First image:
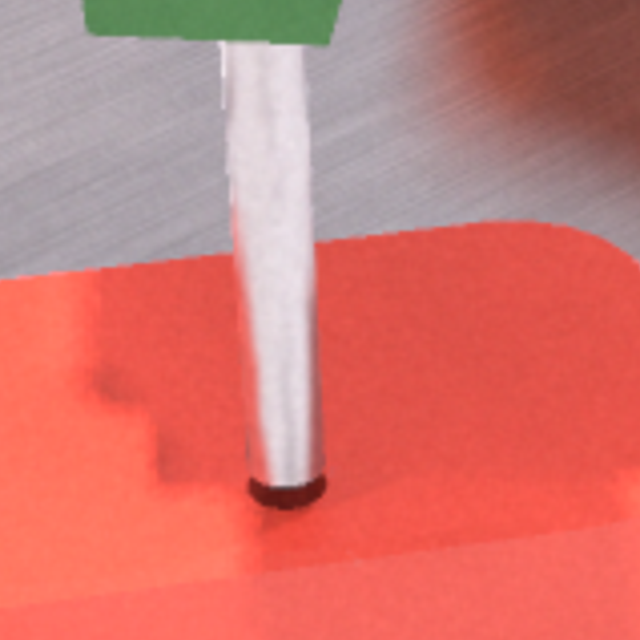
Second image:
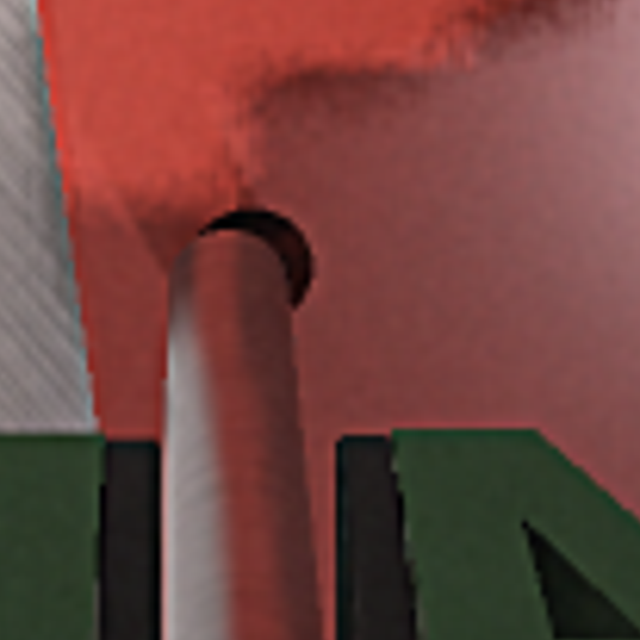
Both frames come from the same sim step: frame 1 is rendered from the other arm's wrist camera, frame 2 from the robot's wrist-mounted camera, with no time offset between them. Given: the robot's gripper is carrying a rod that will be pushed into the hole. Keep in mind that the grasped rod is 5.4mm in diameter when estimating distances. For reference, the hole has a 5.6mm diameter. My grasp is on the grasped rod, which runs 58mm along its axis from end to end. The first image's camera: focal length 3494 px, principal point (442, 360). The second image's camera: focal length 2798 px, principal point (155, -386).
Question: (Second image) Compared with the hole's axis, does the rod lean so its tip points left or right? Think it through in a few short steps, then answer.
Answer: Tip at (227, 282)
20 mm back along its center line: (236, 487)
If it were straight, that would be at (209, 486)
The difference has a component of 27.3 px right
At about 26.83 px/mm, that's 27.3 / 26.83 = 1.0 mm
Its back end leans asin(1.0 / 20) = 3° that way, so its tip points left
So: Left
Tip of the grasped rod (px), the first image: (286, 473)
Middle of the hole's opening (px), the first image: (287, 485)
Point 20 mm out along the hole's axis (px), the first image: (272, 239)
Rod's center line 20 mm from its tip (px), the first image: (272, 216)
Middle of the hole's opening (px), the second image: (251, 266)
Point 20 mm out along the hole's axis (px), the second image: (238, 464)
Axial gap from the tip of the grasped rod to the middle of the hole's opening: 1.8 mm
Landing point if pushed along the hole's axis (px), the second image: (228, 266)
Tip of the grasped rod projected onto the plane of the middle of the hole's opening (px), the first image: (287, 494)
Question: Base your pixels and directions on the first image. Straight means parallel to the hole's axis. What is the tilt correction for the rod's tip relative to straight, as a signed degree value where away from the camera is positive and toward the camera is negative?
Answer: +3°
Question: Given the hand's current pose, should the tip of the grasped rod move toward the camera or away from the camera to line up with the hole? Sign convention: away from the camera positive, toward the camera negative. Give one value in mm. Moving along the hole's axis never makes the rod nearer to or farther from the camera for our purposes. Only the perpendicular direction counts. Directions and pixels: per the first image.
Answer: 1.0
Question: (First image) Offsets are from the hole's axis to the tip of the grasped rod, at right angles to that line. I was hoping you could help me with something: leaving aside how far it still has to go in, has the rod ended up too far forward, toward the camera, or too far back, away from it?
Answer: forward
